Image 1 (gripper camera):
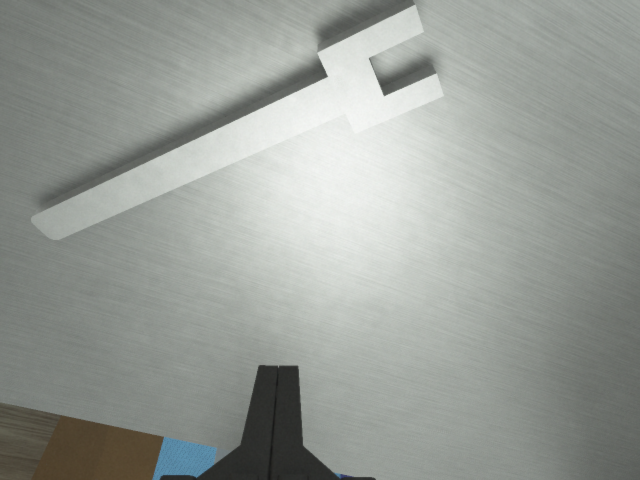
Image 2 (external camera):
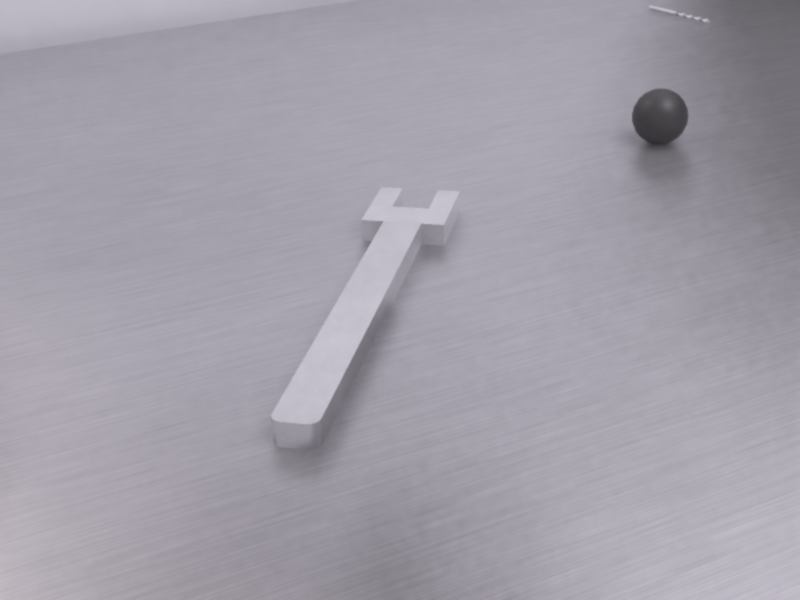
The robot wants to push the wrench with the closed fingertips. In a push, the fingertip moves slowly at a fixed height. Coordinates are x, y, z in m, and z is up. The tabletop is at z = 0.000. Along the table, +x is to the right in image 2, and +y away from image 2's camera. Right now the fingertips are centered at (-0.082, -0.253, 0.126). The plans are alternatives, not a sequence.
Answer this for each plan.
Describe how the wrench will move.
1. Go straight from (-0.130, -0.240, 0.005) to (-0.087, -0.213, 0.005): It slides, and turns clockwise by about 15° (seen from above).
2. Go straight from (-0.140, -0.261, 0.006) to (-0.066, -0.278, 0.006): It slides, and turns clockwise by about 25° (seen from above).
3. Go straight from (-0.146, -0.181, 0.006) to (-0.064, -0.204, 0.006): It slides, and turns clockwise by about 25° (seen from above).
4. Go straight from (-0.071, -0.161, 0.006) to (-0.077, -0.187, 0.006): It slides along with almost no turn.
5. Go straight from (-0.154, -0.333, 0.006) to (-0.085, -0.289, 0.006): It slides, and turns counterclockwise by about 30° (seen from above).
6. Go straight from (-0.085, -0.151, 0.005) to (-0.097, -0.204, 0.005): It slides along with almost no turn.
